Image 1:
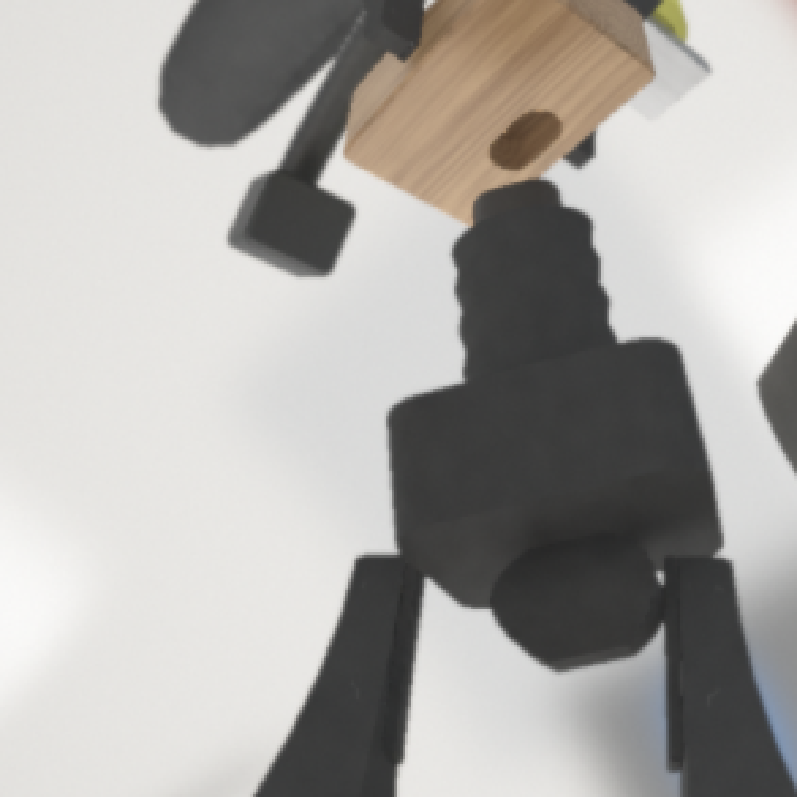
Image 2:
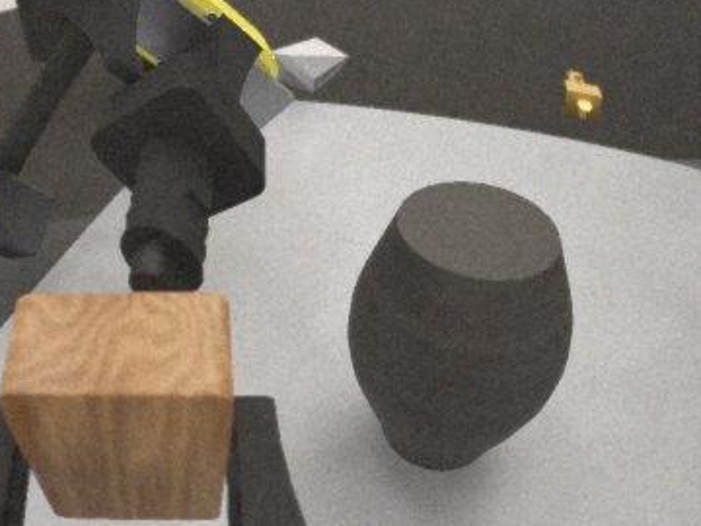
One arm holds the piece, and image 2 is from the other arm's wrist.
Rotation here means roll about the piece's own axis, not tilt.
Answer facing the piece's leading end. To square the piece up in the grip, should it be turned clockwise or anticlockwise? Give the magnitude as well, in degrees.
anticlockwise, 9°
